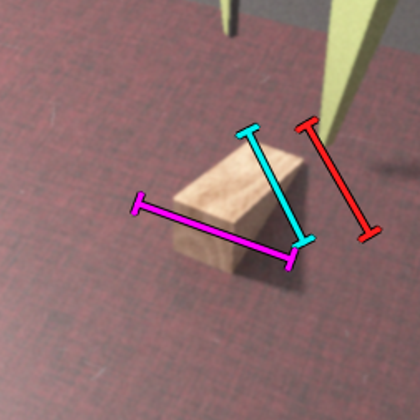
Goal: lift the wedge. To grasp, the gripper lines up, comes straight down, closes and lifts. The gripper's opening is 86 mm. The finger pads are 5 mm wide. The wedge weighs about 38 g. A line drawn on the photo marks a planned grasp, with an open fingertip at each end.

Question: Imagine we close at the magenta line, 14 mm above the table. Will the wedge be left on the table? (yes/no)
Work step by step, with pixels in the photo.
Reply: Open fingertips: [137, 203] and [291, 259]
Way in: clear.
The fingers overlap it by 22 mm from their tips.
Width at the pads: 32 mm
Once gripped, the pads press on it head-on.
Weight: about 38 g
Center of mass: [231, 203], 22 mm horizontally from the middle of where it's gripped
The pads can hold that.
Answer: no
